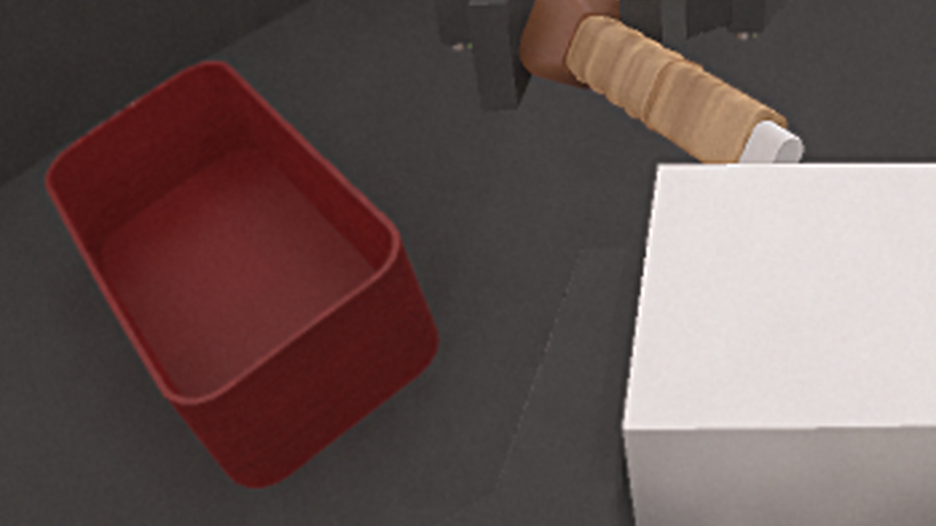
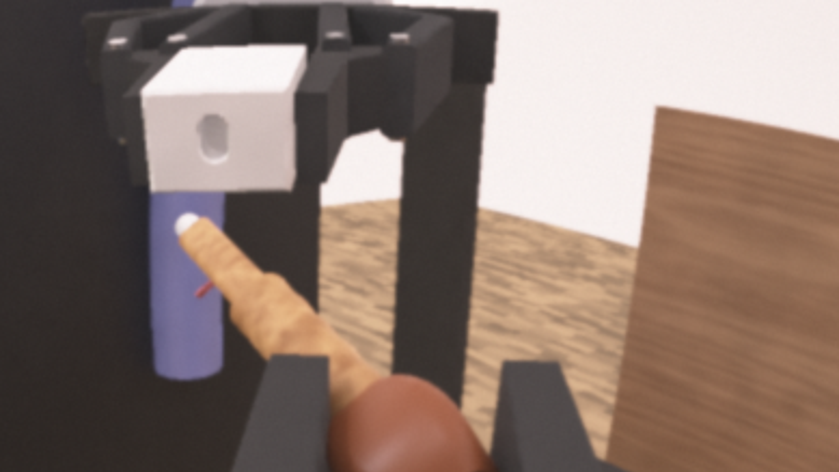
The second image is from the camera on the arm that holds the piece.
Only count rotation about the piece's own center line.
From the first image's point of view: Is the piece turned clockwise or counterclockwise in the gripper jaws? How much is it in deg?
30 deg clockwise

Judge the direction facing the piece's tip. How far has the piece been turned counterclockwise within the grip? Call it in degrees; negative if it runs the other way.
-30

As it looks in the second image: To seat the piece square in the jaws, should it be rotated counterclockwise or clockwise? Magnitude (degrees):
30 deg clockwise
